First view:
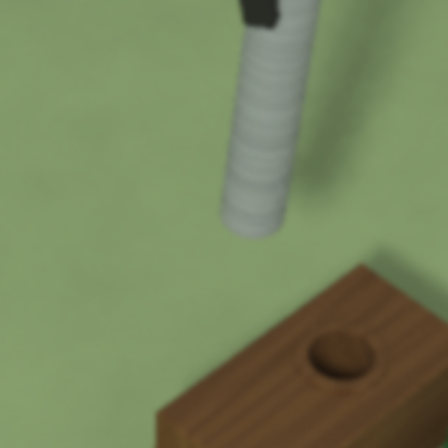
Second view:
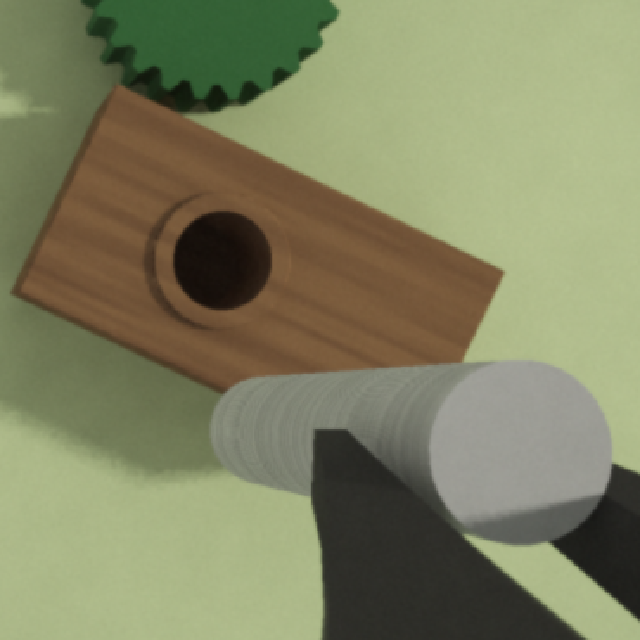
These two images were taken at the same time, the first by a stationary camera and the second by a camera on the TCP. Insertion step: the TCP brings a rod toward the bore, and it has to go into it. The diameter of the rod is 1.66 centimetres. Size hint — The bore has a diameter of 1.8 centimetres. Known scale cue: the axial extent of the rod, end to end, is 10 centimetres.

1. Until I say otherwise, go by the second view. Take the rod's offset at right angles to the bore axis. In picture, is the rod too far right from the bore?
No
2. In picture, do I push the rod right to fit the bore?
Yes
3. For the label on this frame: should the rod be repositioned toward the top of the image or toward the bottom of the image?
Top
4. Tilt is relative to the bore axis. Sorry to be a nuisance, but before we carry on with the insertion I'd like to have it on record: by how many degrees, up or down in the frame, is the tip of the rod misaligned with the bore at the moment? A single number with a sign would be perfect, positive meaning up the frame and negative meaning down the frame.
-4°
